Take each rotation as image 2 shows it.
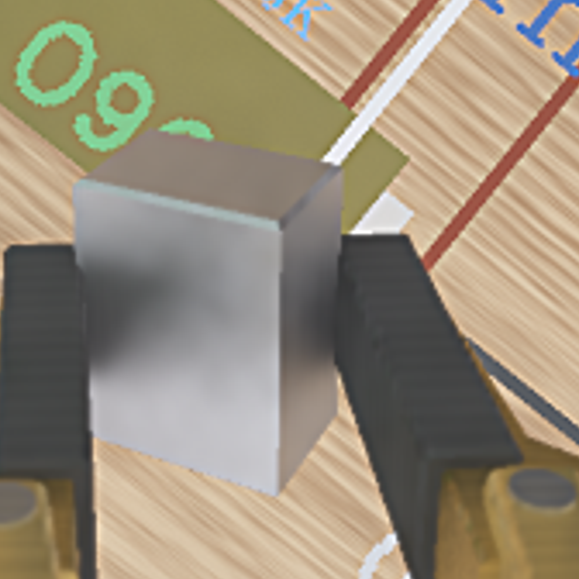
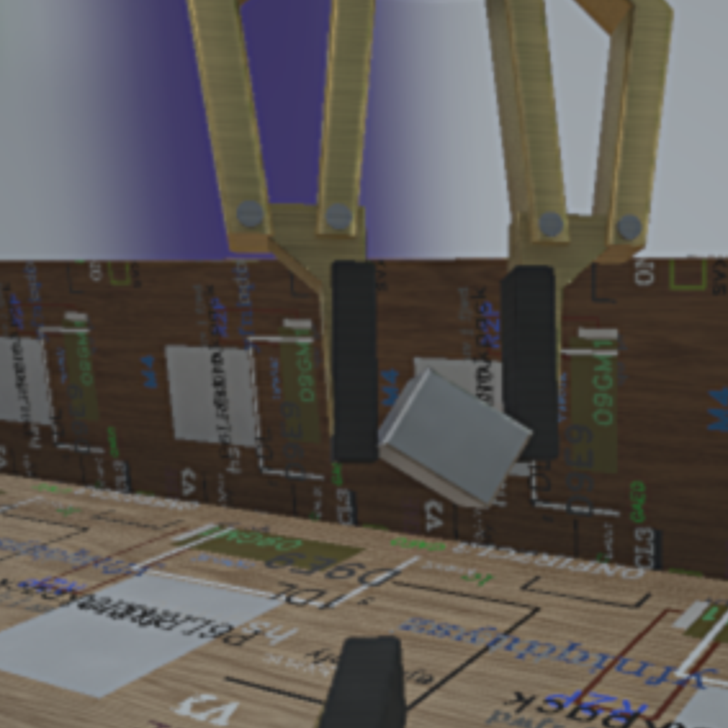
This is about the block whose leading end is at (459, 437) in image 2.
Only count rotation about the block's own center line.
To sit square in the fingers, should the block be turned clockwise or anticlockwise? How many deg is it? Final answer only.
anticlockwise, 32°
